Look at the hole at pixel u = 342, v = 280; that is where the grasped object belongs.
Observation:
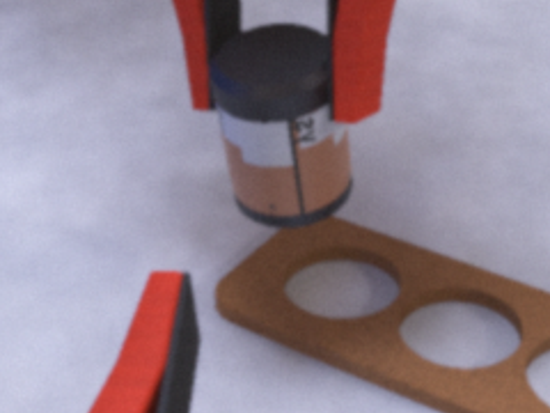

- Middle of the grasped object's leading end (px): (294, 193)
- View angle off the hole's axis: 52.8°
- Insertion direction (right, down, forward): [-0.02, 0.82, 0.57]
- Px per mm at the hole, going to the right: 3.7
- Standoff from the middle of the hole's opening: 34.5 mm
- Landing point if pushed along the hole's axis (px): (296, 305)
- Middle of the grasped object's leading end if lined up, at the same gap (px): (343, 170)
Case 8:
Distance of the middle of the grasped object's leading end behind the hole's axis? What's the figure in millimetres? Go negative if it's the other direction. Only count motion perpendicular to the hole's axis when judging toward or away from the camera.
-10.8
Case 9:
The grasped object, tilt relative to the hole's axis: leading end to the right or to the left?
Right
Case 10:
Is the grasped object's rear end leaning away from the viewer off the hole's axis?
No
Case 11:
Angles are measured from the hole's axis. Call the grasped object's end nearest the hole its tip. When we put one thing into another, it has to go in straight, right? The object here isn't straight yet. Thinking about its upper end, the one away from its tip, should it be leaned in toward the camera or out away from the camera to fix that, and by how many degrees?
Out away from the camera, 9.5 degrees.
